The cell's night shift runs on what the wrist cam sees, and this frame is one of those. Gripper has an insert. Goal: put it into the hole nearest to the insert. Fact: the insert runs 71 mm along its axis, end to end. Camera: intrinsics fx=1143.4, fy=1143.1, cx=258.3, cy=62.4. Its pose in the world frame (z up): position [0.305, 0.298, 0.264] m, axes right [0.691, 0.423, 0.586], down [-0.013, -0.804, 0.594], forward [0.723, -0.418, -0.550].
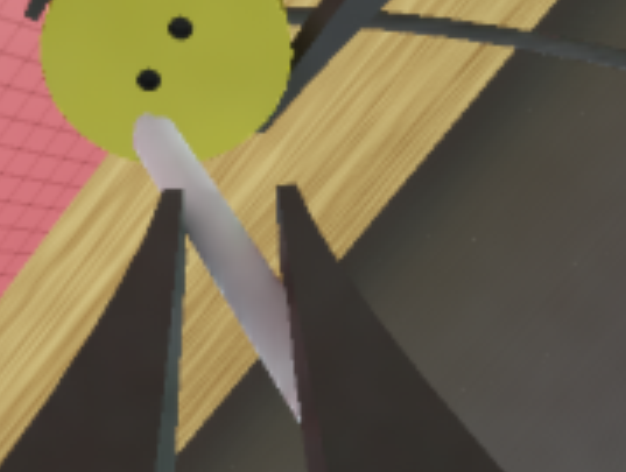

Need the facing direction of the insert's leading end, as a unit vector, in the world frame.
[0.32, -0.14, -0.94]
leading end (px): x=145, y=123
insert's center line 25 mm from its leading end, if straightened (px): x=138, y=200
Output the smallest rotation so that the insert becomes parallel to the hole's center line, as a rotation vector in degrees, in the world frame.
[3, -20, 4]
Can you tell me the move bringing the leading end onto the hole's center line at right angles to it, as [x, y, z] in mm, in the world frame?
[-0.2, 0.1, -0.2]
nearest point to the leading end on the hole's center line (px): x=144, y=122
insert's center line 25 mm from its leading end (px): x=196, y=203
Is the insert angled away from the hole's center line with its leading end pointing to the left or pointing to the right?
left
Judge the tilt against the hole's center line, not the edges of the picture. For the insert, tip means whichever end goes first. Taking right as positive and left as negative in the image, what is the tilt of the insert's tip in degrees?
-21°
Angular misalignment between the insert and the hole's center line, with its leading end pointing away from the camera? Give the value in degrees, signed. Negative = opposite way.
-1
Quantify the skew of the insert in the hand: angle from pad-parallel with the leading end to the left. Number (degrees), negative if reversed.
21
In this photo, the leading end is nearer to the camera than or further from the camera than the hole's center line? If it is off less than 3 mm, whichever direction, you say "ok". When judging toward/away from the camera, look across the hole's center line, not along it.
ok
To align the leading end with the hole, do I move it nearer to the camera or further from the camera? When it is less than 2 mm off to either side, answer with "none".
none
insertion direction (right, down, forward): [-0.04, -0.42, 0.91]
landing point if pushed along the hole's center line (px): x=149, y=81
